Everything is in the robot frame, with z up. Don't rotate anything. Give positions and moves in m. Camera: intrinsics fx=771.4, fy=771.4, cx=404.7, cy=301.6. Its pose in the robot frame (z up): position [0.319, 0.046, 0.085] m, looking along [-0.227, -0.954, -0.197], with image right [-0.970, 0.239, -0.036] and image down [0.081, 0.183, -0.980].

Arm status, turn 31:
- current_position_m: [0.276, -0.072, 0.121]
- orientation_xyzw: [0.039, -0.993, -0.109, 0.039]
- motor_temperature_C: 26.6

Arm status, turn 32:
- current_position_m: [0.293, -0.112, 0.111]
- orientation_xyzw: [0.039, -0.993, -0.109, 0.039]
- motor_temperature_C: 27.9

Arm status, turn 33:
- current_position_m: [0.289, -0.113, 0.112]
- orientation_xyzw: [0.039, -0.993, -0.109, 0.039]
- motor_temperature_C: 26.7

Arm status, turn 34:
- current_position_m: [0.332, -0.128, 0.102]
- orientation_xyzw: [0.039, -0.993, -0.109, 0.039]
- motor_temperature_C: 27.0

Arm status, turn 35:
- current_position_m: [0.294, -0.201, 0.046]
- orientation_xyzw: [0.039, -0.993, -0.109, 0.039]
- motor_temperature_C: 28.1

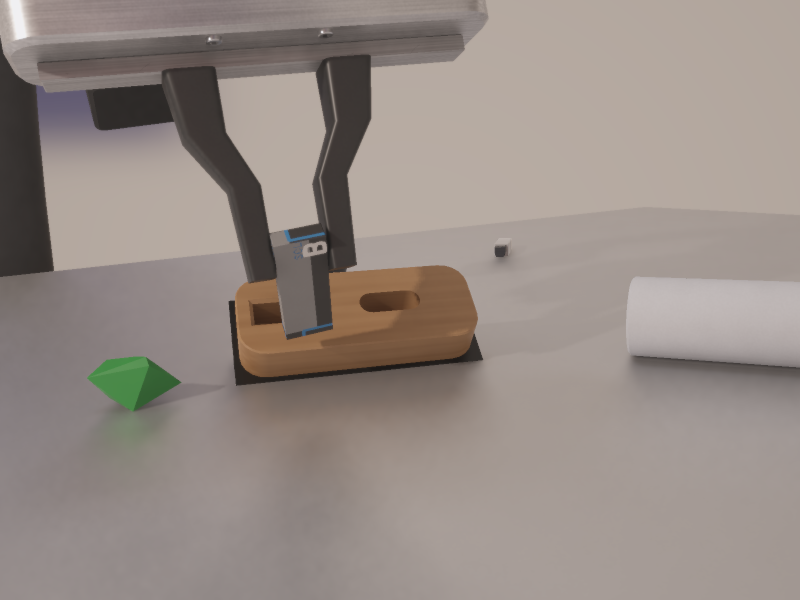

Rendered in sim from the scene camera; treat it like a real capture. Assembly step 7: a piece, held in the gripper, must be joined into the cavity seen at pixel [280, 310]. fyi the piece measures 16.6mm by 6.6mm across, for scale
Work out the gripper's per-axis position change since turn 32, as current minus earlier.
[0.001, -0.089, -0.065]
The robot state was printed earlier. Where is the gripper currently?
[0.294, -0.201, 0.046]
